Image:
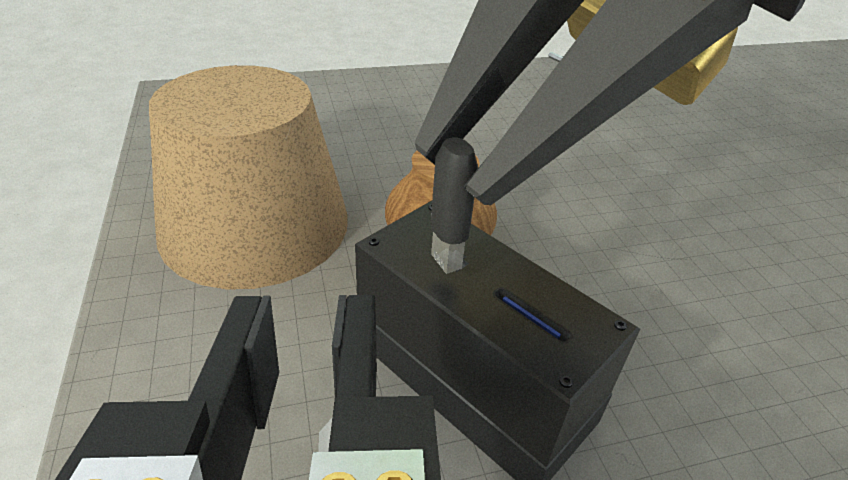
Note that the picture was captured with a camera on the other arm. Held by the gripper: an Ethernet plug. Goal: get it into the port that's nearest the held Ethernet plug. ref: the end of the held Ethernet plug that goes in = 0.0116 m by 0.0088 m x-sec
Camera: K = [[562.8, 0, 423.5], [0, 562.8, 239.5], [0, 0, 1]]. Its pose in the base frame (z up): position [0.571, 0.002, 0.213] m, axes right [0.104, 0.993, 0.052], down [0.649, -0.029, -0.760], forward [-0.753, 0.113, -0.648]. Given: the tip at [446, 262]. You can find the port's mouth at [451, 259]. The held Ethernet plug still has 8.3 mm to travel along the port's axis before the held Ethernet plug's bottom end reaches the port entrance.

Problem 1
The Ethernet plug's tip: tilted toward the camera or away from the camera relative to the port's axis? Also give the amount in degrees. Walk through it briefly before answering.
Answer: If it were straight, the Ethernet plug would be seen about 48° from end-on
It's seen about 48° from end-on
Its tail end leans 48 - 48 = 0°
Answer: 0°
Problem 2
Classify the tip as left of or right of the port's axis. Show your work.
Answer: Tip at [446, 262], port at [451, 259]
Gap along the axis ≈ 8.3 mm
Pushed straight in, it lands at [444, 278]
Its miss has a component of 5.1 px left
Scale that way ≈ 2.57 px/mm
Offset = 5.1 / 2.57 = 2.0 mm
Answer: Left
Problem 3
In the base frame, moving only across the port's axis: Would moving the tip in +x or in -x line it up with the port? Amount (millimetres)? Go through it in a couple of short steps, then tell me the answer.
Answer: Move right ≈ 2.0 mm, along [0.21, 0.98, 0.00]
Move away from the camera ≈ 10.7 mm, along [-0.98, 0.21, 0.00]
x: 2.0 × 0.21 + 10.7 × -0.98 = -10.1 mm
Answer: 10.1 mm -x
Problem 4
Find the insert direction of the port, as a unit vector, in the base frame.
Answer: [0.00, 0.00, -1.00]
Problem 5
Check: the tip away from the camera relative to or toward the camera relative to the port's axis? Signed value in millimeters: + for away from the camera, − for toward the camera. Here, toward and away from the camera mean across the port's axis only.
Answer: -10.7
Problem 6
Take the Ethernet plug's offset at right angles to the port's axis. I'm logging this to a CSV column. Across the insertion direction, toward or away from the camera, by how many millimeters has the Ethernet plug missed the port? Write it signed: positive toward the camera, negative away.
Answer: 10.7
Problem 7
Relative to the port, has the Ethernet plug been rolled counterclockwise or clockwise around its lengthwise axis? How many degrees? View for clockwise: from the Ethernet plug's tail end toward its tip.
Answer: 18° clockwise
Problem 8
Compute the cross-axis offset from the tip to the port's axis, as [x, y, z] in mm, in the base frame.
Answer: [-10.1, 4.2, 0.0]
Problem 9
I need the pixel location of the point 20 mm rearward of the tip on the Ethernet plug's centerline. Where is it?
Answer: [450, 220]
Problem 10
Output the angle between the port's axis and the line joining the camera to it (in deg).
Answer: 48
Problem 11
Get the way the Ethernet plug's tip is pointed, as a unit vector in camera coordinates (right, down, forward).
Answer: [-0.05, 0.76, 0.65]
